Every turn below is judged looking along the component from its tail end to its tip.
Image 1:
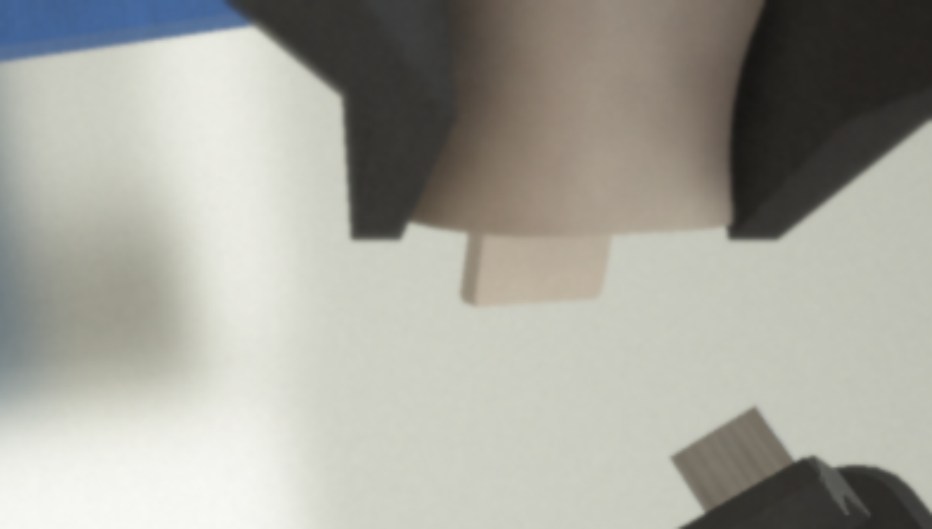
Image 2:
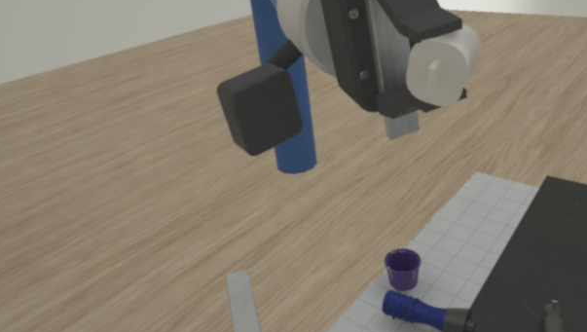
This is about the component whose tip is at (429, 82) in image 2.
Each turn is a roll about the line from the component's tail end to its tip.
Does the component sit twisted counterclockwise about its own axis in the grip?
yes

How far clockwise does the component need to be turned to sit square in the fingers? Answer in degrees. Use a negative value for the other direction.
15.5
